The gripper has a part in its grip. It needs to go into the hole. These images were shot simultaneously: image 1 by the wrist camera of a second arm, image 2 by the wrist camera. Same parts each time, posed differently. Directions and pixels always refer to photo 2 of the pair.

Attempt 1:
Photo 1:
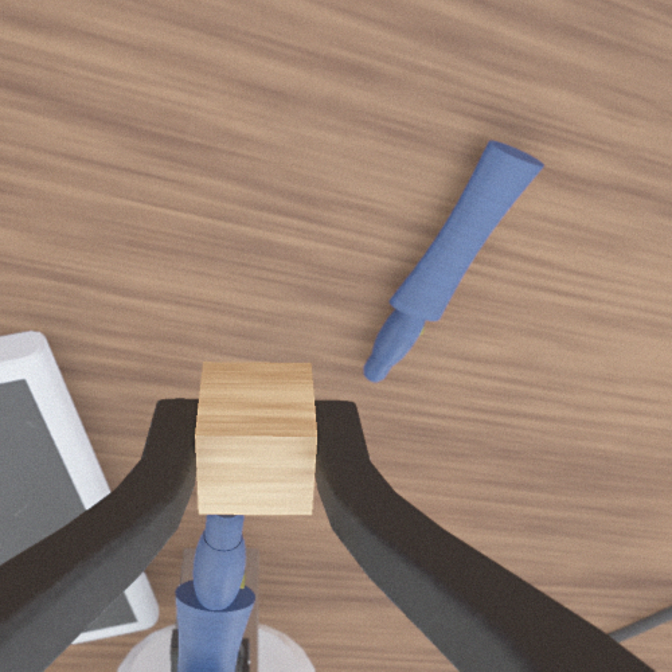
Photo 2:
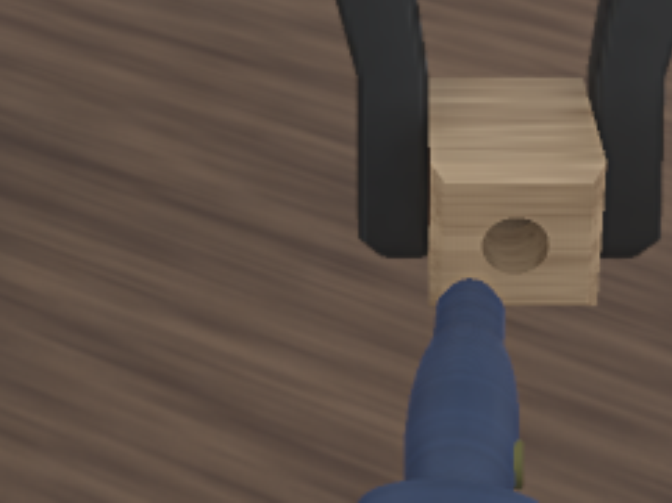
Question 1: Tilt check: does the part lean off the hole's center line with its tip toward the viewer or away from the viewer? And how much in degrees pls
away, 1 deg

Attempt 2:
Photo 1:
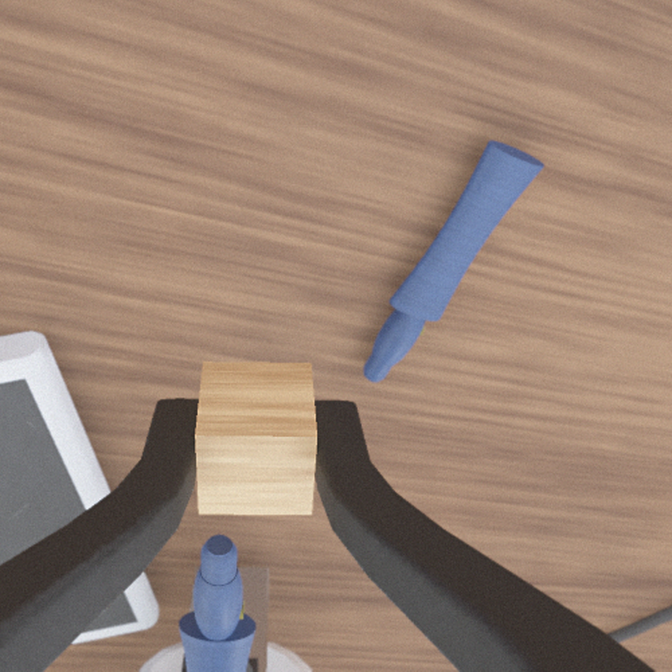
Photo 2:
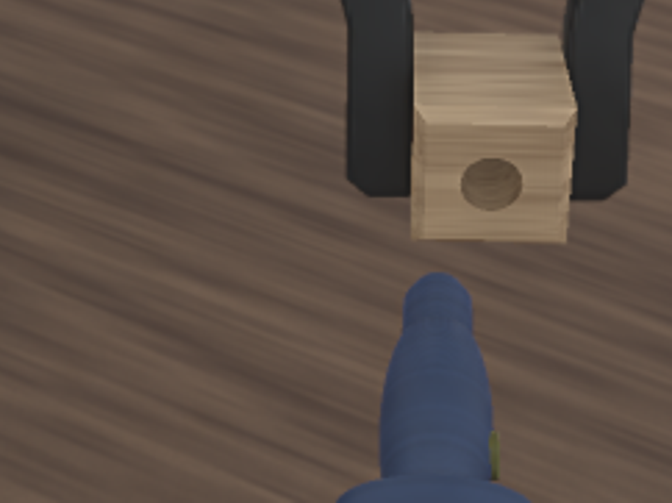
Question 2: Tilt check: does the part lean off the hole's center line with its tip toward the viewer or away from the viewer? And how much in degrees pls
0 deg

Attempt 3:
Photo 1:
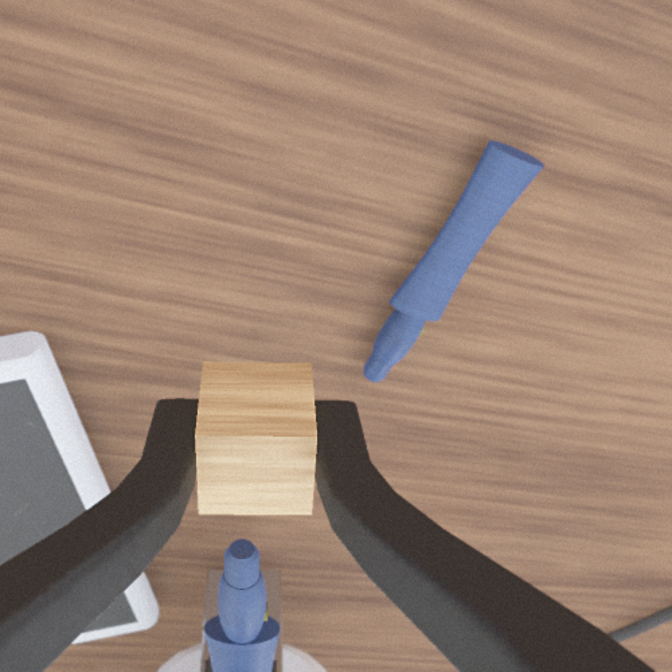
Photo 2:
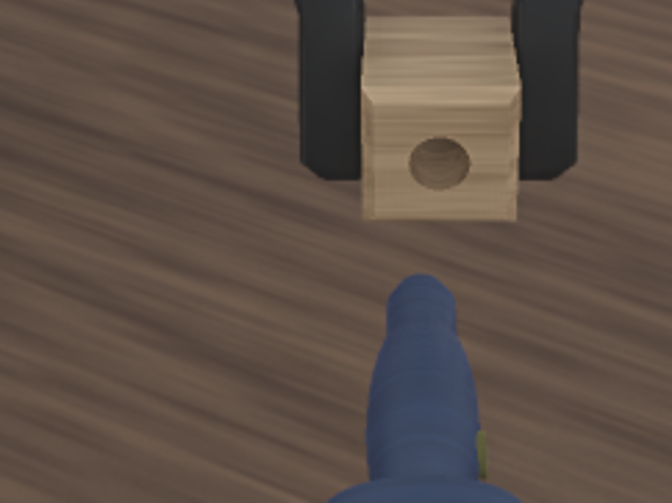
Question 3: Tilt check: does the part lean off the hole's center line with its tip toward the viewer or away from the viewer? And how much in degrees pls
0 deg
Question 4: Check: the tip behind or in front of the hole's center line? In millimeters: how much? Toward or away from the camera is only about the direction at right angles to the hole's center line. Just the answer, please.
behind, 1.1 mm

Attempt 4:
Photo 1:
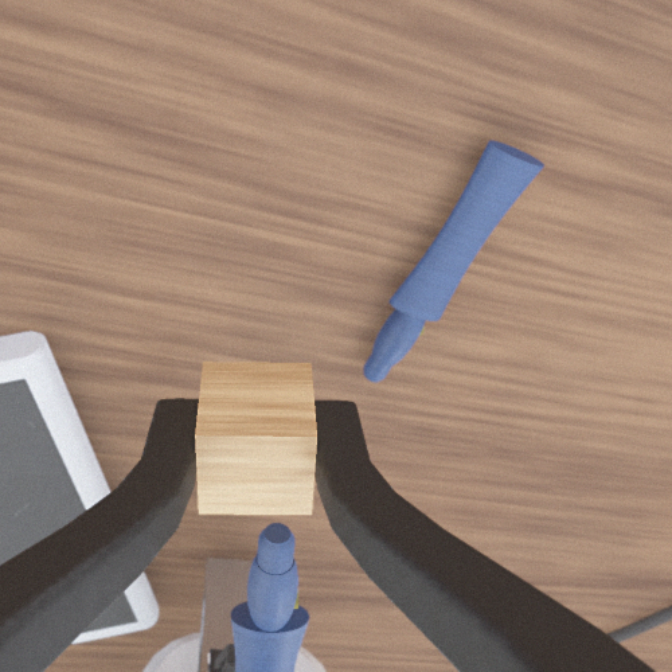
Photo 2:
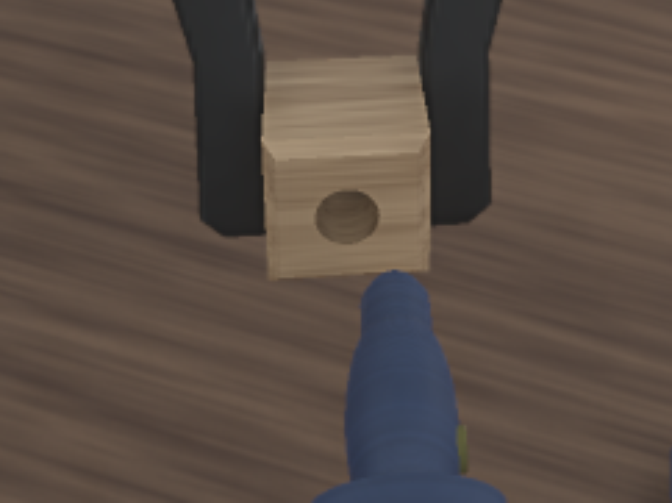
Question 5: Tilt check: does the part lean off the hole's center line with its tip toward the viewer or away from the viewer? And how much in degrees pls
0 deg
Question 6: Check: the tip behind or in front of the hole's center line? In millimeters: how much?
in front, 0.5 mm
